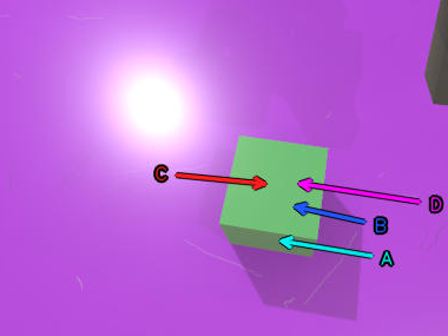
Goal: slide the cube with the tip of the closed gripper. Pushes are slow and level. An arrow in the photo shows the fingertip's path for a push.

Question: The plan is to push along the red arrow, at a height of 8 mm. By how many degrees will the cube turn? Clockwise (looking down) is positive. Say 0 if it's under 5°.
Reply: 23

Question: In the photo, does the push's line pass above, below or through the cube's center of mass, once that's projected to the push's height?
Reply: Above it

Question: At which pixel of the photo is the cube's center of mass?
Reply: (276, 198)

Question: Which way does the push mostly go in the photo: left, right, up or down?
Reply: right
